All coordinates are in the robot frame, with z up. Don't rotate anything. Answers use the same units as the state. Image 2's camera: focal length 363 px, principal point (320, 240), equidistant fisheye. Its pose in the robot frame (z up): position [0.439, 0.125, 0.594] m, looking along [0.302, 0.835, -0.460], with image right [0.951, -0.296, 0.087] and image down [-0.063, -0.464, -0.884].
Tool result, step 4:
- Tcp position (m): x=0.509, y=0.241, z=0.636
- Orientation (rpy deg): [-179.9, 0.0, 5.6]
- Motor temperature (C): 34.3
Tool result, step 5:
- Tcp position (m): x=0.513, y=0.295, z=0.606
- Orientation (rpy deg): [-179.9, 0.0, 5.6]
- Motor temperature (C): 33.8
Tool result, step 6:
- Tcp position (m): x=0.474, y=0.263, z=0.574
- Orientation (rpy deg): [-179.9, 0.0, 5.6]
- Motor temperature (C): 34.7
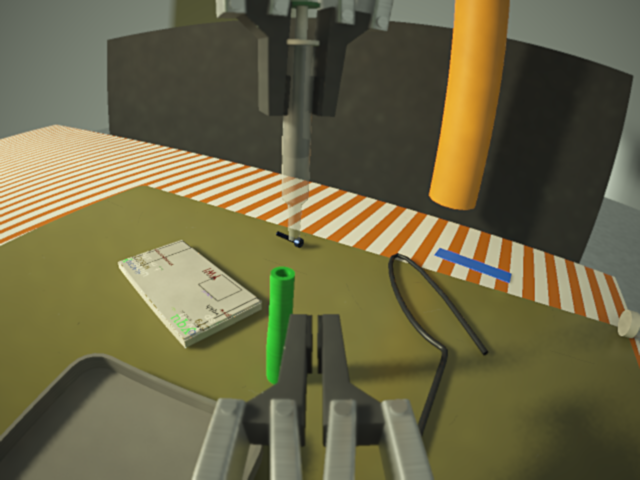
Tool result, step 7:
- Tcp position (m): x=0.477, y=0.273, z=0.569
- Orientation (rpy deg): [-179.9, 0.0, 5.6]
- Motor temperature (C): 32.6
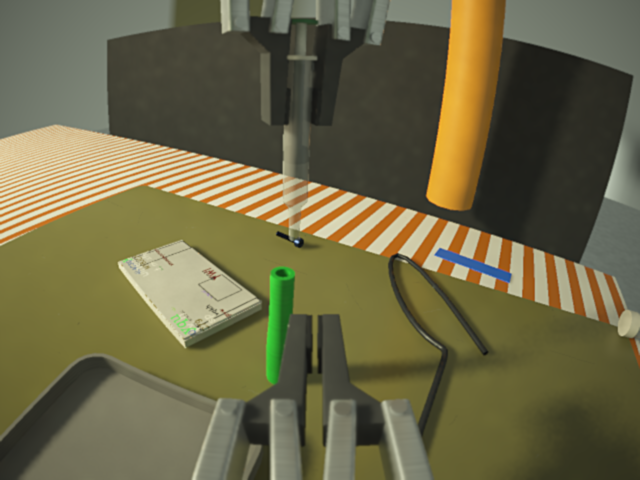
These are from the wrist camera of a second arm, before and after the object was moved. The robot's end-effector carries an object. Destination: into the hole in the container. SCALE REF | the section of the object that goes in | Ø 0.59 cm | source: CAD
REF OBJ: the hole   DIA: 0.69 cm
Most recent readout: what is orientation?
[-179.9, 0.0, 5.6]
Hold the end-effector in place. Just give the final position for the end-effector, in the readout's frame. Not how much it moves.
x=0.477, y=0.273, z=0.569
